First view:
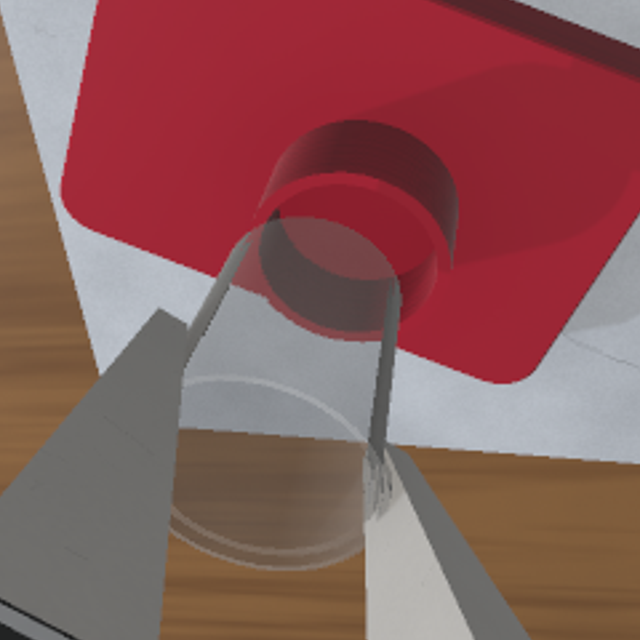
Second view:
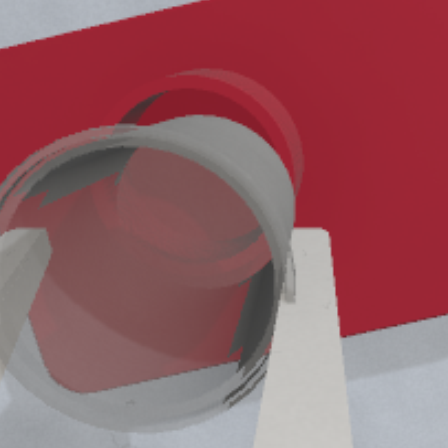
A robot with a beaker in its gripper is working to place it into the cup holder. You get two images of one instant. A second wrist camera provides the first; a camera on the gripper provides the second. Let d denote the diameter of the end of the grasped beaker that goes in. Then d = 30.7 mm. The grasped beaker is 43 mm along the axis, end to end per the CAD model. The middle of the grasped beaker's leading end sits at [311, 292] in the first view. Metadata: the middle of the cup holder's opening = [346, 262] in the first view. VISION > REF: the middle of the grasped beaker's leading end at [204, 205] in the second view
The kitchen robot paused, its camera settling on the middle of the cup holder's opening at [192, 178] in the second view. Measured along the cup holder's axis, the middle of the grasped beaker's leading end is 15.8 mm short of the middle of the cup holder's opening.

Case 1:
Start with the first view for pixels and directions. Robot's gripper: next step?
Move the beaker 4 mm right and 3 mm away from the camera. Then push it straight in.
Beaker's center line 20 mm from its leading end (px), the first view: [287, 368]
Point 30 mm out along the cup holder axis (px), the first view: [317, 368]
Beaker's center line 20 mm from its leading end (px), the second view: [177, 236]
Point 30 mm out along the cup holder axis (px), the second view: [150, 214]
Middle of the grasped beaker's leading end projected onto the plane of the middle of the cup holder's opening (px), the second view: [221, 187]
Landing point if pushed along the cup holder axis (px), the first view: [327, 241]
